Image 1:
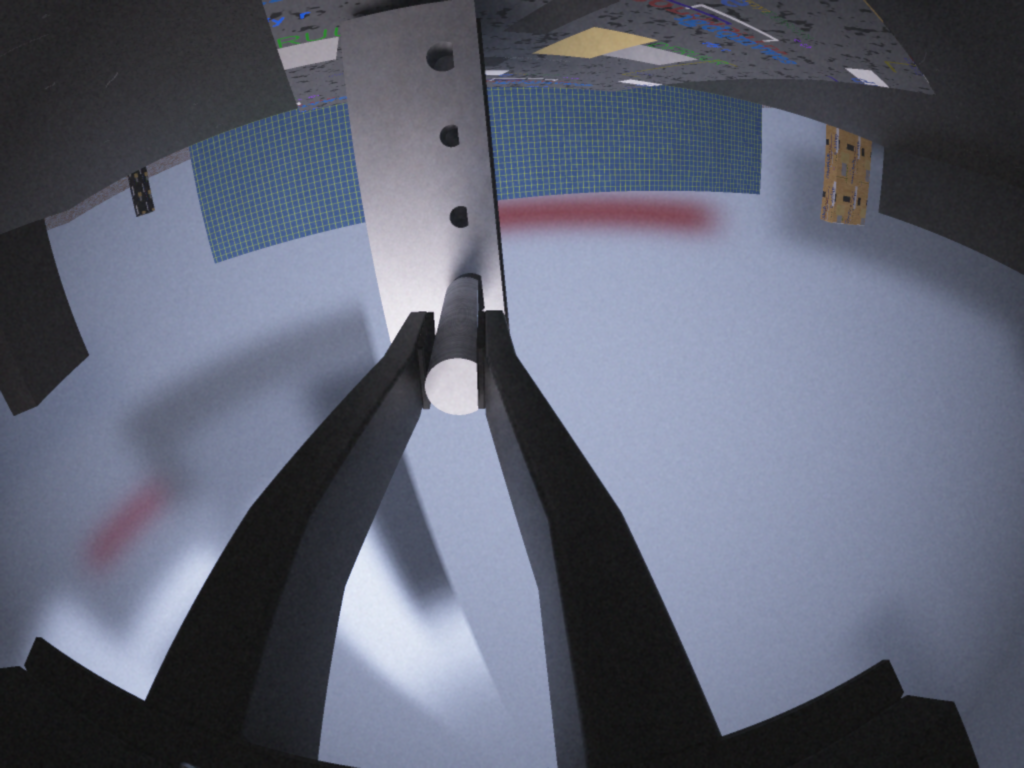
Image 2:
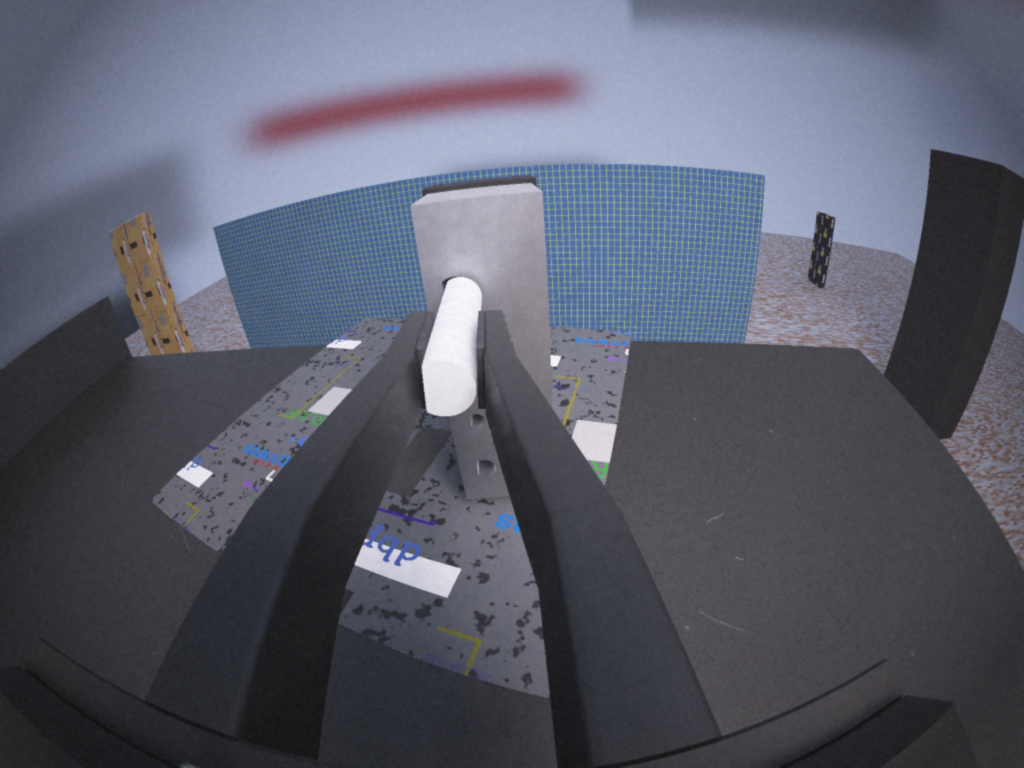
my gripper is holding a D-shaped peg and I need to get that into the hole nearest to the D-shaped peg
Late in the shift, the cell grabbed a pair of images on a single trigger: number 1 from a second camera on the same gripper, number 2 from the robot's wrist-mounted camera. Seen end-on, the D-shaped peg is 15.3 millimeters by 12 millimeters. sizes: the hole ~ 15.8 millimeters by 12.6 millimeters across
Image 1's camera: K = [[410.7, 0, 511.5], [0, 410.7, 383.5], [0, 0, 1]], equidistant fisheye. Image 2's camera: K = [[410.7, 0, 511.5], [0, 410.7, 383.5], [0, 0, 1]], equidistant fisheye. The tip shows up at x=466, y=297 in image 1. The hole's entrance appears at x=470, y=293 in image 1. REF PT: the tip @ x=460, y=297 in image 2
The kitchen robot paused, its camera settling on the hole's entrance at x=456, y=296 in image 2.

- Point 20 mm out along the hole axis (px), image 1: x=468, y=314
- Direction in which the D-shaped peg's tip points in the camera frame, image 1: [-0.07, -0.53, 0.85]
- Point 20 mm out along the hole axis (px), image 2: x=452, y=317
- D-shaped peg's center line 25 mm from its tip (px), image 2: x=455, y=325
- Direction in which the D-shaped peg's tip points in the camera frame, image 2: [-0.04, -0.53, 0.85]
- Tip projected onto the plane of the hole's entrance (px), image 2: x=461, y=295
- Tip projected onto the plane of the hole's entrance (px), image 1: x=466, y=295

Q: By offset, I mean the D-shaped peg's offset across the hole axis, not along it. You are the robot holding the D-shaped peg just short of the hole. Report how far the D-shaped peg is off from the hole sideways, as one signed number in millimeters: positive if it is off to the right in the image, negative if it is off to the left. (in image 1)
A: -1 mm

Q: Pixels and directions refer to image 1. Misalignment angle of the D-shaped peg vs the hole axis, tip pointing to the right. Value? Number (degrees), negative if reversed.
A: 0

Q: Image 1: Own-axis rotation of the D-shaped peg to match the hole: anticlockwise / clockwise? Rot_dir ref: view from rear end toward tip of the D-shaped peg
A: Anticlockwise

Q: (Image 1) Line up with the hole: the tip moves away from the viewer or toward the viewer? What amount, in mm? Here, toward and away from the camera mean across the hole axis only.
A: 1 mm toward

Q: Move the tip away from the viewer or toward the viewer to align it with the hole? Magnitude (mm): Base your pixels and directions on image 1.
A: 1 mm toward
